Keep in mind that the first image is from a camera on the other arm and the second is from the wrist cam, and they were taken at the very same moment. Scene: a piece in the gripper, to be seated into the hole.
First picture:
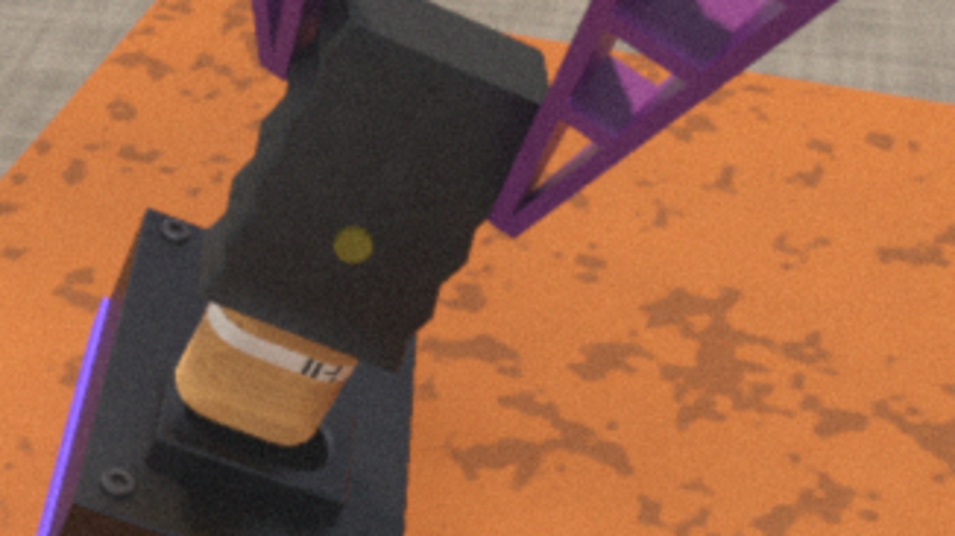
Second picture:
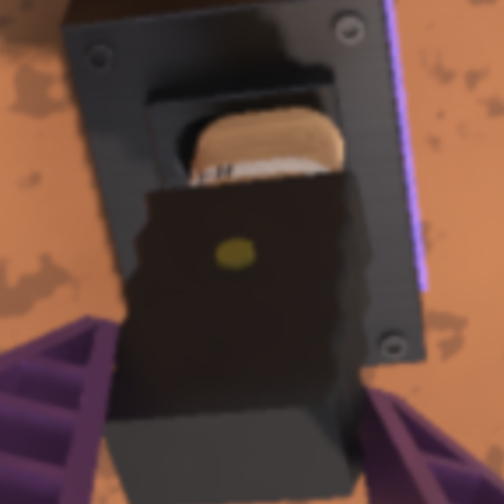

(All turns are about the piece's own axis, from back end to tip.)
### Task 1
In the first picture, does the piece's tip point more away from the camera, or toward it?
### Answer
away

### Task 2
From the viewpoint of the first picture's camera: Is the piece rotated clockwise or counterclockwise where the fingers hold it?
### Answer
counterclockwise

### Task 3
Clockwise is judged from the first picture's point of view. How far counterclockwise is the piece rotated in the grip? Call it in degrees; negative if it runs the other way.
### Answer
26

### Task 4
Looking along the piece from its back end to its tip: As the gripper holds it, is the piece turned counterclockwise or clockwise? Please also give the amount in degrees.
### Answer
counterclockwise, 26 degrees

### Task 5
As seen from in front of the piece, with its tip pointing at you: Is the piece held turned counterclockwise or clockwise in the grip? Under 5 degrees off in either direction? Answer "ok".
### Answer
clockwise
